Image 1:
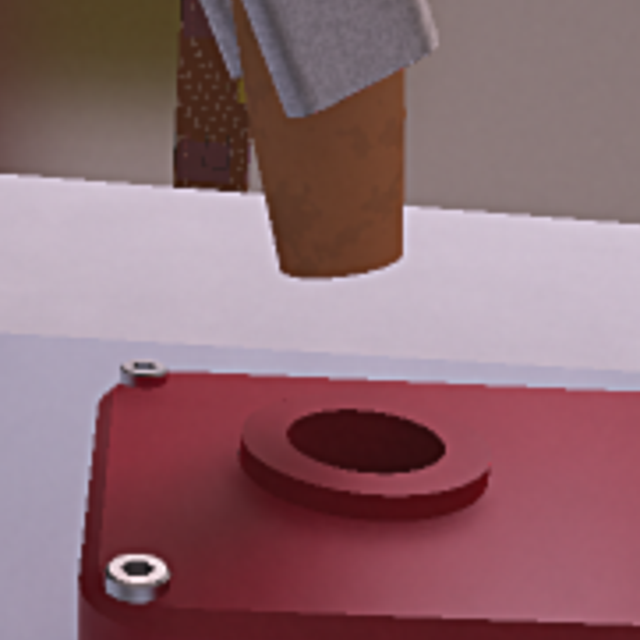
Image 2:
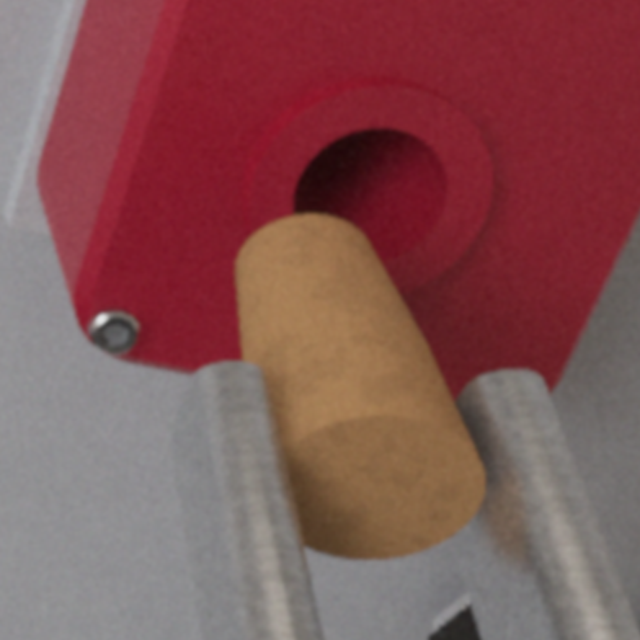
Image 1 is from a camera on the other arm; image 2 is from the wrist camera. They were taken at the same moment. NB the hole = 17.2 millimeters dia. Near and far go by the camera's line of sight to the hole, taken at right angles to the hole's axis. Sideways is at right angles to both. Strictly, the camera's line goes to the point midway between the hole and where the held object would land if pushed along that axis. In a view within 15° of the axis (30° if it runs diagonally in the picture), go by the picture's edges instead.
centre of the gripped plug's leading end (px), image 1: [341, 261]
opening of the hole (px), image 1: [365, 440]
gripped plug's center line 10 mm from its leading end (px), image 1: [332, 168]
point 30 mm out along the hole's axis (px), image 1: [402, 155]
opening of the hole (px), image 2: [369, 197]
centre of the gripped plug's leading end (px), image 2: [304, 267]
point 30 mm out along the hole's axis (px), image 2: [489, 337]
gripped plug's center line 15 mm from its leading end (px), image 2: [336, 369]
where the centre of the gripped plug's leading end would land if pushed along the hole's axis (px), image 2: [259, 200]
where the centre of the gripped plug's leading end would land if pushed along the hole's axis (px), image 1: [325, 397]

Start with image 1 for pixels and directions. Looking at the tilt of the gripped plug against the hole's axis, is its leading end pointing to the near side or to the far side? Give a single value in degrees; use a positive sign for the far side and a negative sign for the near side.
-1

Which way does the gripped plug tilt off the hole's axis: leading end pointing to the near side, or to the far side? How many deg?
near side, 1°

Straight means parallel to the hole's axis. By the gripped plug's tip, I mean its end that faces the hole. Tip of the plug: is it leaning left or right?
Right.

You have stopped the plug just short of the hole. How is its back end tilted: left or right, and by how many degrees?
Left, 12°

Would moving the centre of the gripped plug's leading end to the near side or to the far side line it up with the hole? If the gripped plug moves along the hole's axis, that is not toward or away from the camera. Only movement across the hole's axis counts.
near side

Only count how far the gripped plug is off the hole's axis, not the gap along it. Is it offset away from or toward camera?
Away
